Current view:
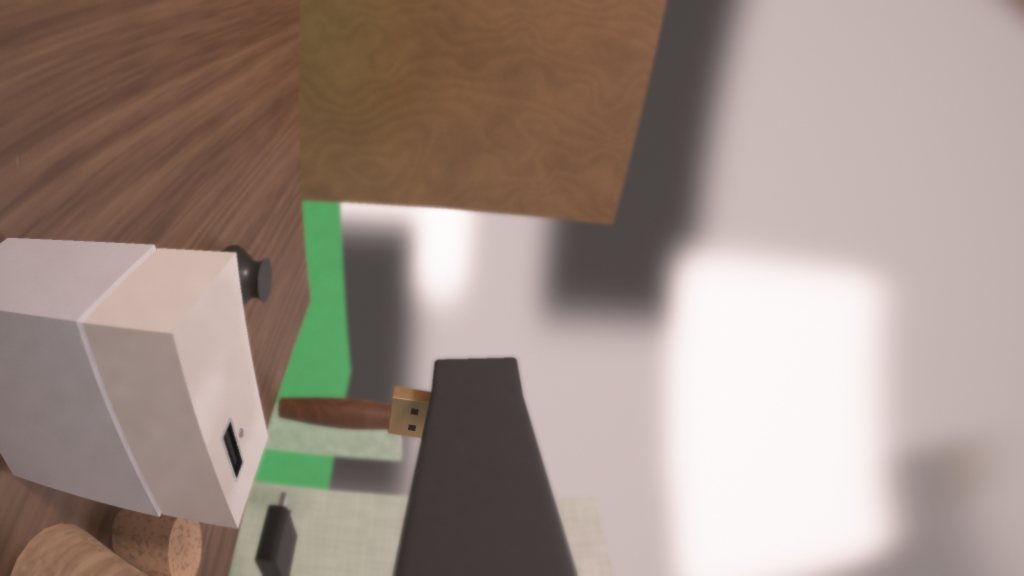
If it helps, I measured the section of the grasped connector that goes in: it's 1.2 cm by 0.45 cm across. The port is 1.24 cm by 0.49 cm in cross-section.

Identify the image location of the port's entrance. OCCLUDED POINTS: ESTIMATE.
(233, 450)
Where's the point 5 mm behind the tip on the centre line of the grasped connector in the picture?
(411, 413)
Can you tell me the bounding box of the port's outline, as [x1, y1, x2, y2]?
[222, 420, 242, 479]
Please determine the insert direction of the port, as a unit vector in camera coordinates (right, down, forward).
[-0.99, -0.07, -0.15]
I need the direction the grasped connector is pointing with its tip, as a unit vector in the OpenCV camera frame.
[-0.97, -0.17, -0.18]
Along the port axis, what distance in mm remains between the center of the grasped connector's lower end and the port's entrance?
30.8 mm
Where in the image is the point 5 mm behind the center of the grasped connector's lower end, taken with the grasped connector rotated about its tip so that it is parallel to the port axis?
(411, 411)
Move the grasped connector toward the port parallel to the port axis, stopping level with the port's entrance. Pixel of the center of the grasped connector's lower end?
(267, 399)
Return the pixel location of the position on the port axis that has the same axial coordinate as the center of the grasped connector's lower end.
(380, 466)
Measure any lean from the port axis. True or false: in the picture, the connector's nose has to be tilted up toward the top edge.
False
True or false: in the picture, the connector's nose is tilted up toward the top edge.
True
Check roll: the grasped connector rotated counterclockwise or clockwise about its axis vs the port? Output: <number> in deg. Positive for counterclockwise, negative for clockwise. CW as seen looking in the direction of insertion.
-1
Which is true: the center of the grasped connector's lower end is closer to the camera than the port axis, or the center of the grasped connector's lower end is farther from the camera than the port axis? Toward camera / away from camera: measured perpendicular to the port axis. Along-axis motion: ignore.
Farther
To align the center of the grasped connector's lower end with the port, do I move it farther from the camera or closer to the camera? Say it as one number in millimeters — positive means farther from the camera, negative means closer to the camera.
-21.4
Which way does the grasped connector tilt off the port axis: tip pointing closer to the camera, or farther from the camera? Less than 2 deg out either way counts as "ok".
Closer
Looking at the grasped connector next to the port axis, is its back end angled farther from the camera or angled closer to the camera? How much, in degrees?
3 deg farther
